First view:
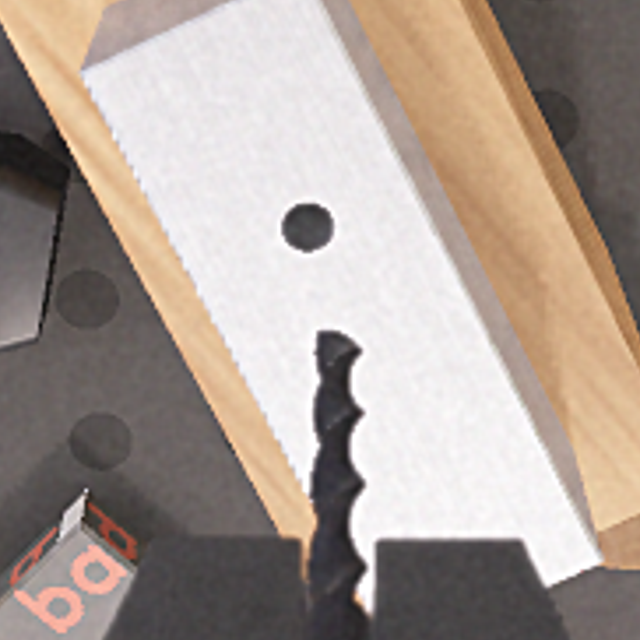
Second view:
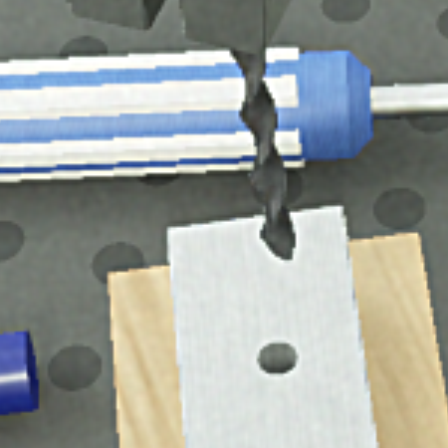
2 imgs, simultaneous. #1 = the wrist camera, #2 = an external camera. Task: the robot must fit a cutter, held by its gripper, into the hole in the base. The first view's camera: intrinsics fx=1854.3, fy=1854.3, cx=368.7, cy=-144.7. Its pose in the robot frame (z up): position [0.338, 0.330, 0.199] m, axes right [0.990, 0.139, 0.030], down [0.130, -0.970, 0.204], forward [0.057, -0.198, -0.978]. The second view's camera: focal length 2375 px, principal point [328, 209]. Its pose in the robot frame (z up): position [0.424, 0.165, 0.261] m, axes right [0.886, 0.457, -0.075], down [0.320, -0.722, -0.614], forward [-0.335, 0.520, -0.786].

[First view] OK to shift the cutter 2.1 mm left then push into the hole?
Yes. It's already straight, so go ahead.
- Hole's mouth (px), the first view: [308, 227]
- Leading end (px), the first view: [339, 342]
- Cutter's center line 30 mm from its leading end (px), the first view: [338, 610]
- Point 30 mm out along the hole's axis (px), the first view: [306, 429]
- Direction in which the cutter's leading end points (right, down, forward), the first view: [-0.01, -0.18, 0.98]
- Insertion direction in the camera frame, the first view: [-0.03, -0.20, 0.98]
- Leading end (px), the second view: [279, 250]
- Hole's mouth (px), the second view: [277, 358]
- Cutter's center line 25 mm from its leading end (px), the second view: [250, 67]
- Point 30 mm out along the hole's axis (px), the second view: [246, 167]
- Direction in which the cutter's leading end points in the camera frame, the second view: [0.08, 0.63, 0.77]
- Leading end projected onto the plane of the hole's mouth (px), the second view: [297, 363]
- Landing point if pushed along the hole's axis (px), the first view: [335, 228]
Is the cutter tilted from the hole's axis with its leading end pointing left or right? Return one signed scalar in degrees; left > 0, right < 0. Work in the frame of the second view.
0
